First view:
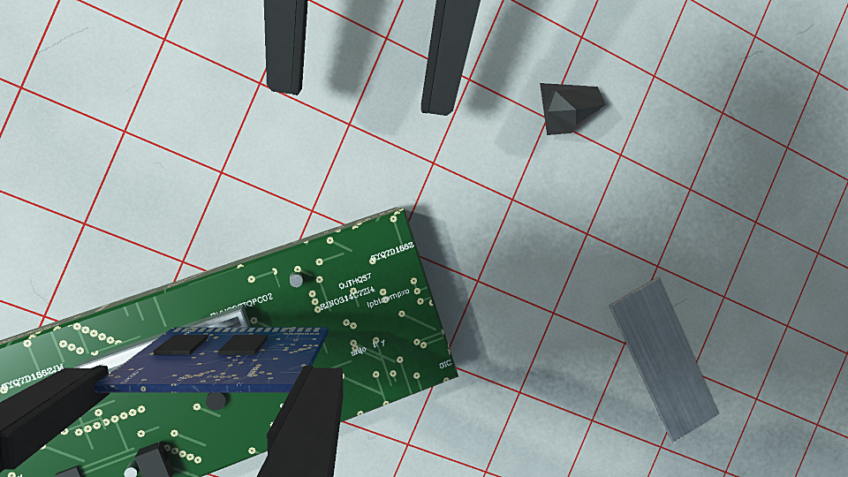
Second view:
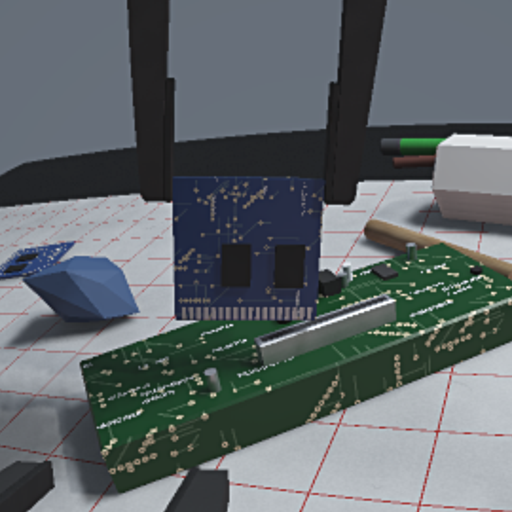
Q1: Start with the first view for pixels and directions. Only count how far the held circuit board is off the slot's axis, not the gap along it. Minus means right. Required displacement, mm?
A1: 21.9 mm
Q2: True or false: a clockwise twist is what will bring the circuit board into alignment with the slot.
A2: False
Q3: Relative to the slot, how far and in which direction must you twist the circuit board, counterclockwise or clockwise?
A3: Twist it 18° counterclockwise.
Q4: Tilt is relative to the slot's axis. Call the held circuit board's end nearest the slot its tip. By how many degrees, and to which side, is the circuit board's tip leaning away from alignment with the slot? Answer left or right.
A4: 12 degrees, right
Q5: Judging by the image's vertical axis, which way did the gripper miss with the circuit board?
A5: Up
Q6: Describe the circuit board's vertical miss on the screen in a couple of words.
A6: Too far up
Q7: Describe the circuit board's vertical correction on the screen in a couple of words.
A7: Move it down
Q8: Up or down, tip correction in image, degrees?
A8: Down 4°
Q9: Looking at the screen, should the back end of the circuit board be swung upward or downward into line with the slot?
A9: upward
